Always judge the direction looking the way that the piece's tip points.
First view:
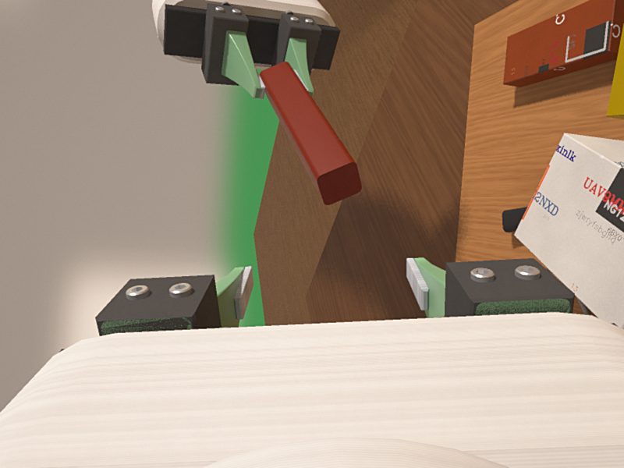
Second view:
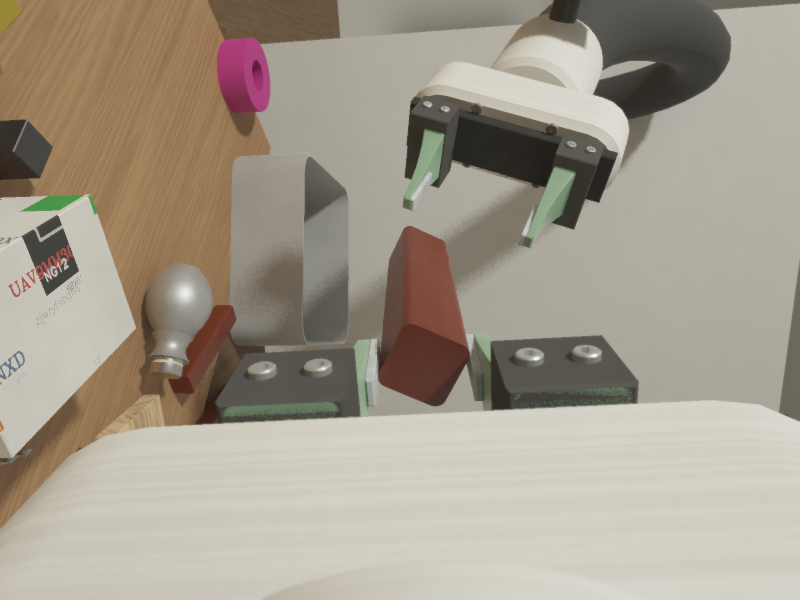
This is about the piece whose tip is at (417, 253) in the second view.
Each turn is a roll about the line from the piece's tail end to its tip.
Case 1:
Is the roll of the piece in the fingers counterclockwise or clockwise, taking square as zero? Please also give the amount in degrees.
28° clockwise
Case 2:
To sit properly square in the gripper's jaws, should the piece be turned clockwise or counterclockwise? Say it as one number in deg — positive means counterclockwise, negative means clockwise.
28
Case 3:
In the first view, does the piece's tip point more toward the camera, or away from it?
Toward
